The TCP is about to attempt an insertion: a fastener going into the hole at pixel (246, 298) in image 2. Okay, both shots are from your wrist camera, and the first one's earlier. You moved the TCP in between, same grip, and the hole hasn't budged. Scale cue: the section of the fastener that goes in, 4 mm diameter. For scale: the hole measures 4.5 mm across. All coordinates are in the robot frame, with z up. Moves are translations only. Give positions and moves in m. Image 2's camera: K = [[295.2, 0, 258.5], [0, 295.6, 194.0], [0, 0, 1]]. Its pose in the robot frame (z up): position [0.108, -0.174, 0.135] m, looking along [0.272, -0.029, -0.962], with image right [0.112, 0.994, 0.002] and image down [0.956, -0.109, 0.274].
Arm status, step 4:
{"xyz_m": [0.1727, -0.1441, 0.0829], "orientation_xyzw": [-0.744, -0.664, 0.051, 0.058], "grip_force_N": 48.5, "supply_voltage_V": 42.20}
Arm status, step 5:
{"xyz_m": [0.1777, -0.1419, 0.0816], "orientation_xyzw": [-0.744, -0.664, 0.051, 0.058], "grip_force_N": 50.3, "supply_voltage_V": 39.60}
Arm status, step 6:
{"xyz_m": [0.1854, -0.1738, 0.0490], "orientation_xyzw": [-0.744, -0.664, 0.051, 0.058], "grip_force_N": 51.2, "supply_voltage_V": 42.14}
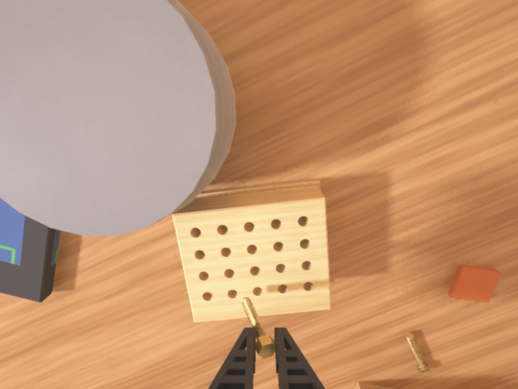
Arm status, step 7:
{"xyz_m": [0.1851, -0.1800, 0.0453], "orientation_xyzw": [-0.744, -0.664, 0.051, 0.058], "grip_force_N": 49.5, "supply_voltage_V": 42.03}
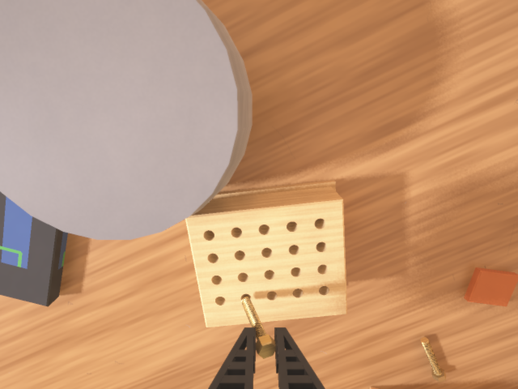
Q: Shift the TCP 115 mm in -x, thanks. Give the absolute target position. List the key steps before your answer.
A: Now at [0.1851, -0.1800, 0.0453]
Move by [-0.1150, 0.0000, 0.0000]
x: 0.1851 - 0.1150 = 0.0701
y: -0.1800 + 0.0000 = -0.1800
z: 0.0453 + 0.0000 = 0.0453
Final answer: [0.0701, -0.1800, 0.0453]

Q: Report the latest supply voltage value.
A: 42.03 V

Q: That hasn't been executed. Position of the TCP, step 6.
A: [0.1854, -0.1738, 0.0490]
